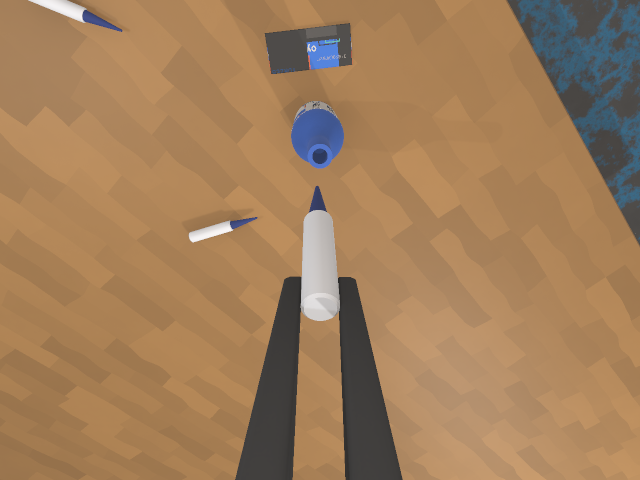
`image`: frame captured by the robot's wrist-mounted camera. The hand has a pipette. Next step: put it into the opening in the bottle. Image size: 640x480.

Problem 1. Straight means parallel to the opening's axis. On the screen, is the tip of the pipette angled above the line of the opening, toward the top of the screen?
Yes
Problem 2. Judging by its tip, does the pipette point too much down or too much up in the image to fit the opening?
up
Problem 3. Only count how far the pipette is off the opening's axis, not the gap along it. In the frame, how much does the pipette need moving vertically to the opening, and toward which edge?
1.4 mm, toward the top edge
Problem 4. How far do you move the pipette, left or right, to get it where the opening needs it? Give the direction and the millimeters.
3.1 mm right
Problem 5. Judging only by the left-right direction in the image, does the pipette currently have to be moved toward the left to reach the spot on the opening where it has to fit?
No
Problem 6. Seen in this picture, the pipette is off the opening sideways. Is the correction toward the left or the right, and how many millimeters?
Toward the right, 3.1 mm
